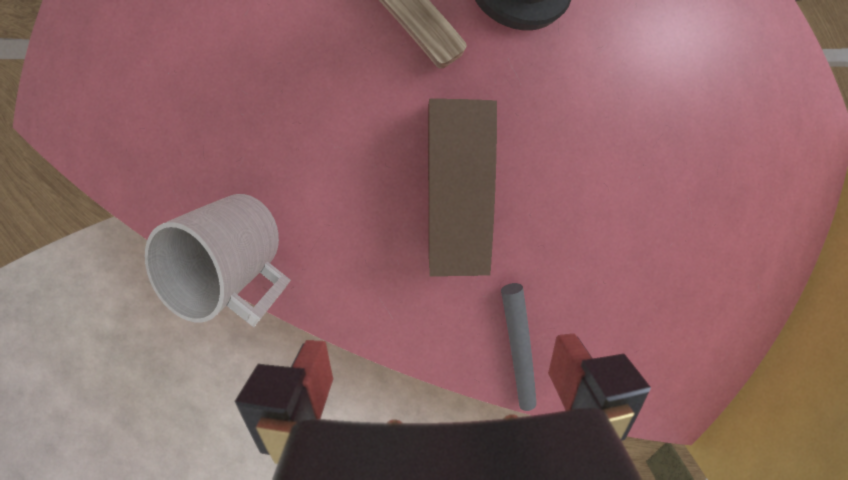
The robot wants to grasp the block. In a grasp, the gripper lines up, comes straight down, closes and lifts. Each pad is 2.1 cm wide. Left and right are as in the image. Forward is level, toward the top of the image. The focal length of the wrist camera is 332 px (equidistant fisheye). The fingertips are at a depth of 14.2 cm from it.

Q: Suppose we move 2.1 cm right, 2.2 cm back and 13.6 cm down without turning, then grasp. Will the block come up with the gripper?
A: No.

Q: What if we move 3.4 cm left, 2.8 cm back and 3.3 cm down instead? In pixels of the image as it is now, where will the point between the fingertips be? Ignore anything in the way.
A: [380, 364]

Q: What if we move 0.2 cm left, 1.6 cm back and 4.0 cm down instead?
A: [434, 339]

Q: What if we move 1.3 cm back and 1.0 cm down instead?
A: [440, 369]

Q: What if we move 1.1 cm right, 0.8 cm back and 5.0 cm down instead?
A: [455, 320]
